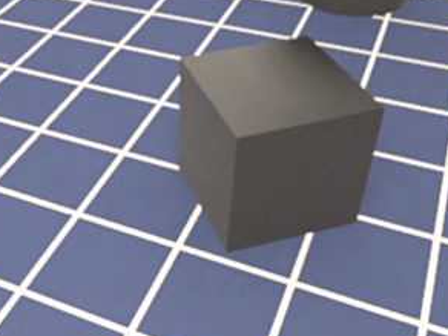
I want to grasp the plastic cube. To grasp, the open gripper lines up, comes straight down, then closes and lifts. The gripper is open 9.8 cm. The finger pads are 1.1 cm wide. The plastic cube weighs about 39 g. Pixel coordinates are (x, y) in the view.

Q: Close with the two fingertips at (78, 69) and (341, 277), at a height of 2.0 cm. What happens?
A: It slips out as the fingers close.
